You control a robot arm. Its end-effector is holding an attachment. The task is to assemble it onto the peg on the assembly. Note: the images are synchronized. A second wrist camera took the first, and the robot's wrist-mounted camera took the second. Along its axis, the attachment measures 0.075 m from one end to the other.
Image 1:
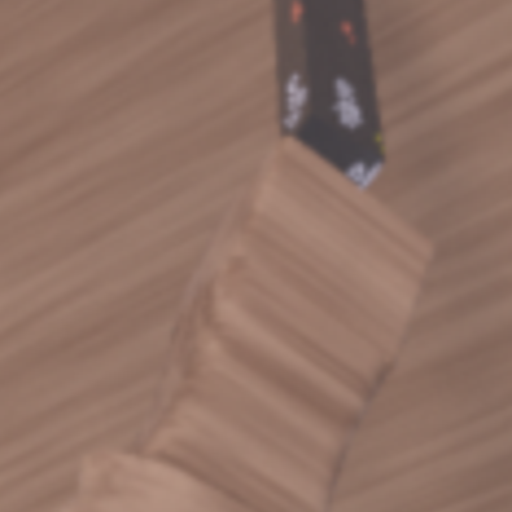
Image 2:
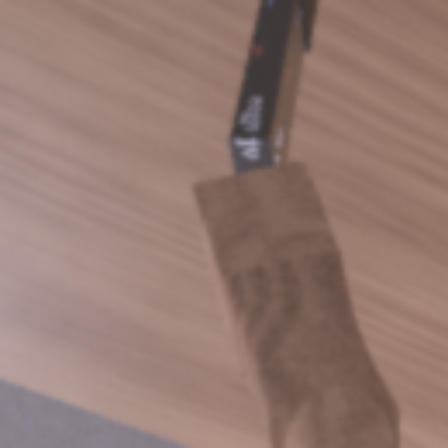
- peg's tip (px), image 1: [333, 158]
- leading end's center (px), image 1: [325, 232]
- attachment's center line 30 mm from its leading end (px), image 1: [246, 433]
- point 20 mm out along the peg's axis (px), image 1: [342, 256]
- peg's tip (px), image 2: [254, 174]
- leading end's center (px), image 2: [257, 228]
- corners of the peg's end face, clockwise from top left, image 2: [228, 140], [270, 140], [279, 206], [239, 206]
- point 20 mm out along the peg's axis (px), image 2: [239, 251]
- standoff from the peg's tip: 13.5 mm
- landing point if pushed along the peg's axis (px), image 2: [267, 178]
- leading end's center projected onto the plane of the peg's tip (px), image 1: [320, 168]
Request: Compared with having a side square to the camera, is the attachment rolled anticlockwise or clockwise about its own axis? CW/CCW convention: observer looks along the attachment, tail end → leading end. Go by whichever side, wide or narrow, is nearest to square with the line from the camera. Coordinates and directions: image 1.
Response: clockwise
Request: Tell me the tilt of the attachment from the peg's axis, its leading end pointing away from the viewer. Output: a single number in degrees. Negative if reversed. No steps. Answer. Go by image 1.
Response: -8
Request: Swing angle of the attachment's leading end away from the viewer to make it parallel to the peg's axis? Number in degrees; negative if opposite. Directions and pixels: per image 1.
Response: +8
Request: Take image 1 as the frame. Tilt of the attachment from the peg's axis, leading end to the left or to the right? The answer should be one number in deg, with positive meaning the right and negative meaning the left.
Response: +20
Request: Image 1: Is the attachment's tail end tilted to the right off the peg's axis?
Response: no
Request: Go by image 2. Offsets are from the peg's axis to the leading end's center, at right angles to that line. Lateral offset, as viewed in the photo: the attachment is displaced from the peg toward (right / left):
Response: Right
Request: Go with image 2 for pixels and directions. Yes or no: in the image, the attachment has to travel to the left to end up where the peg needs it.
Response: Yes
